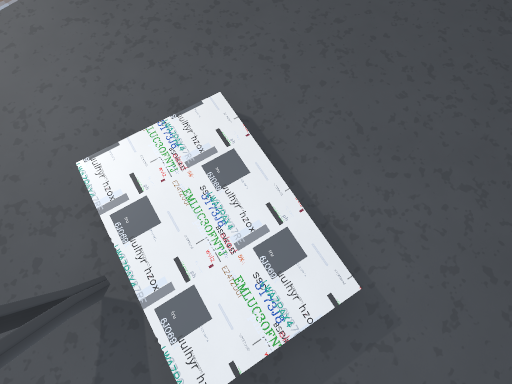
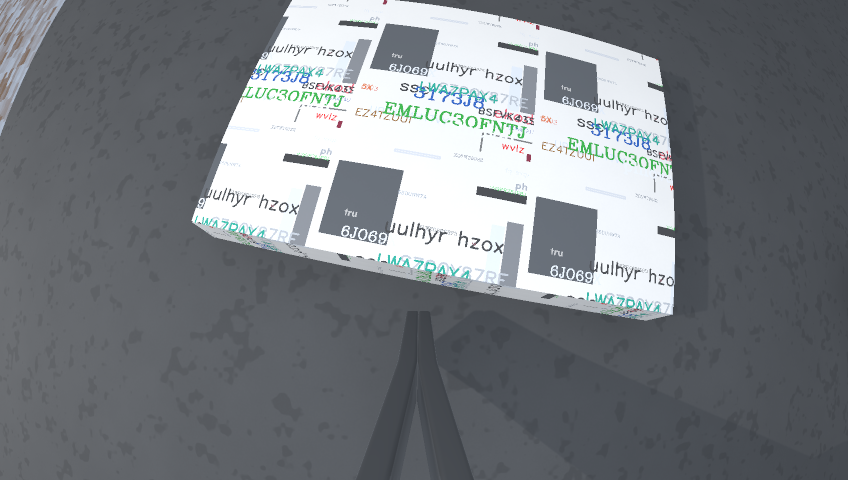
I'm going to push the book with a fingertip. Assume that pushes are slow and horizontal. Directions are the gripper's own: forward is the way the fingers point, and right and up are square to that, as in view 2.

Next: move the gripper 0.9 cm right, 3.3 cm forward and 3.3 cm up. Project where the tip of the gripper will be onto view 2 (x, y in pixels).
(442, 217)

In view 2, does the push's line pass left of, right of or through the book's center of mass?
Through it

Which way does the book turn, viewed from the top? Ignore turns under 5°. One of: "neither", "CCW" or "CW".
neither

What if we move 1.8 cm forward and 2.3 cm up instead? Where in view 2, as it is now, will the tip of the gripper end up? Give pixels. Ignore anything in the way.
(419, 255)
